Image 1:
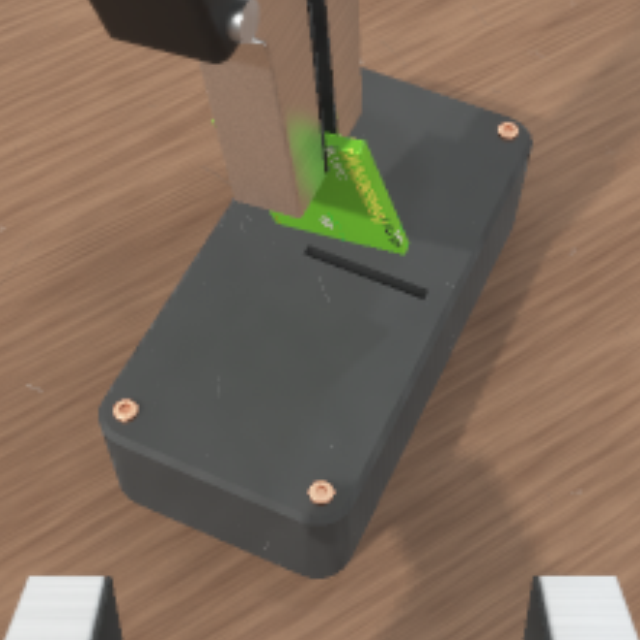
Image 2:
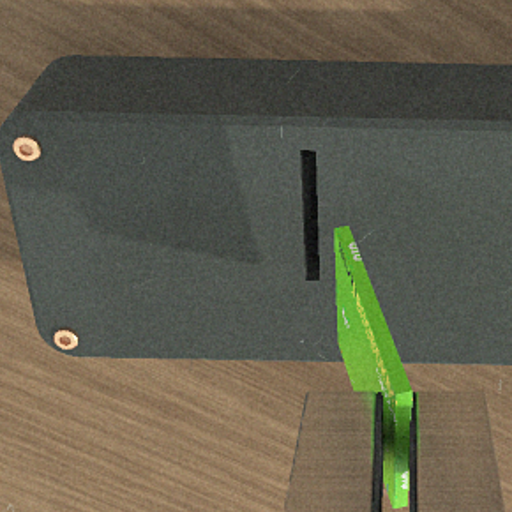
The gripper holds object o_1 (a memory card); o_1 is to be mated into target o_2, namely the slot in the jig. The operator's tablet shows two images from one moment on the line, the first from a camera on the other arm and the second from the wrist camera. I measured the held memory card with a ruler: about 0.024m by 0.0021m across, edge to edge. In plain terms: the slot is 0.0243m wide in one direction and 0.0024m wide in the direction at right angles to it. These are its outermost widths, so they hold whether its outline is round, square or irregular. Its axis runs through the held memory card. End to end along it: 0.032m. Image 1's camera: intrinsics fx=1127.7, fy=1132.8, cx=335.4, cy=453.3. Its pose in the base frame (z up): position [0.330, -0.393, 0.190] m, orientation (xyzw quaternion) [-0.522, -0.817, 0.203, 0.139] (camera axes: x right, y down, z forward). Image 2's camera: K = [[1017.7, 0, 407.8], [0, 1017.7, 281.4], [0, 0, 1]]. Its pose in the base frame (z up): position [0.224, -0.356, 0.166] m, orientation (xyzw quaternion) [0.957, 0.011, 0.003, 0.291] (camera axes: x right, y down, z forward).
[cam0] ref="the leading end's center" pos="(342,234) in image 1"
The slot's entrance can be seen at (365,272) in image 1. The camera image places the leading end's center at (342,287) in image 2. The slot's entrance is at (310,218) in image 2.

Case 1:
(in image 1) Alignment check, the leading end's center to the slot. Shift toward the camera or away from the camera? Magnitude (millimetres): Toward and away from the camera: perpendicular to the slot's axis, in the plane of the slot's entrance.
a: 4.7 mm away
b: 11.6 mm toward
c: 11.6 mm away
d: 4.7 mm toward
a

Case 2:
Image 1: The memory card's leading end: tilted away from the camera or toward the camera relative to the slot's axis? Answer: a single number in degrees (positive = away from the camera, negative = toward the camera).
12

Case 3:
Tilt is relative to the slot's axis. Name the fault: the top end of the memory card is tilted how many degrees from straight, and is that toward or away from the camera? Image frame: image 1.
12 degrees toward the camera

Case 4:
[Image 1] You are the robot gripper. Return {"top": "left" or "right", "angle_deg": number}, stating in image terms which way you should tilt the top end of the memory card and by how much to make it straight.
{"top": "right", "angle_deg": 15}

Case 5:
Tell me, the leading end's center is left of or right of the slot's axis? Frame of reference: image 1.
Left

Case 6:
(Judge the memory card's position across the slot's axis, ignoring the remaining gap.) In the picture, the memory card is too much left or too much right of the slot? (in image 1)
Too much left

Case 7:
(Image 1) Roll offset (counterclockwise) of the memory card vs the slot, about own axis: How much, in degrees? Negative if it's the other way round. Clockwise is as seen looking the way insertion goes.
1

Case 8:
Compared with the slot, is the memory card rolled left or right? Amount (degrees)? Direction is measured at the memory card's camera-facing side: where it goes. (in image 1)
1 degree right
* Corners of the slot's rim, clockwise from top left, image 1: (308,244), (429,290), (423,300), (302,254)
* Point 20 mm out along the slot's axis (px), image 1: (369,198)
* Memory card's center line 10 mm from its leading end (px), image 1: (326,205)
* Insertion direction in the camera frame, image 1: [-0.01, 0.48, 0.88]
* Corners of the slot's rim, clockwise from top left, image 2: (300,150), (316,150), (319,281), (305,280)
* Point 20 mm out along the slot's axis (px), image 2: (299,287)
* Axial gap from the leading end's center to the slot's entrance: 16.2 mm
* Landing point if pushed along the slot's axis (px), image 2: (348,231)
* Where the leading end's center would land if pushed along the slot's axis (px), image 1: (340,292)
